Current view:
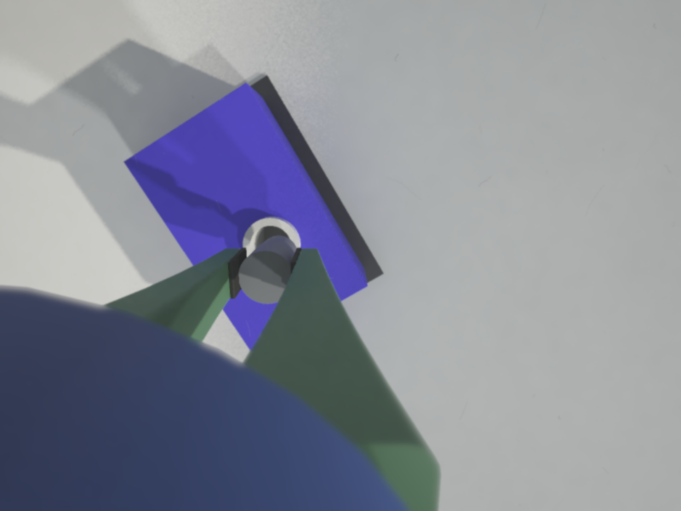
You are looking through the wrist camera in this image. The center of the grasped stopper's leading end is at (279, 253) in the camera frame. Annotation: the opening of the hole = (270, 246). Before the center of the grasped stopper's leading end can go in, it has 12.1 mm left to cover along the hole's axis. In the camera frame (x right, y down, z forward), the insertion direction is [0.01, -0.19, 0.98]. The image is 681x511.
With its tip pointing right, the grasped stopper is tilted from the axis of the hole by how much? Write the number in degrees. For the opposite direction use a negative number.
0

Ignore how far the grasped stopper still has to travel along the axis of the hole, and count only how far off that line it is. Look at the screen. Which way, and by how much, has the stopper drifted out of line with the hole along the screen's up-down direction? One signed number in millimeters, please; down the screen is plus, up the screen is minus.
+1.0 mm

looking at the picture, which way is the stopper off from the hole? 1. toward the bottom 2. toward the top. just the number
1
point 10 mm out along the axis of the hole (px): (266, 250)
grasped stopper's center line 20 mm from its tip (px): (271, 267)
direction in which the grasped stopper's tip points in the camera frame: [0.00, -0.26, 0.97]
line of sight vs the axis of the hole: 14°

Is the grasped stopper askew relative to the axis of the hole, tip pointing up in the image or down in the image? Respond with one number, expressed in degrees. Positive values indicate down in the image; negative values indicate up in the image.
-4
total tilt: 4°
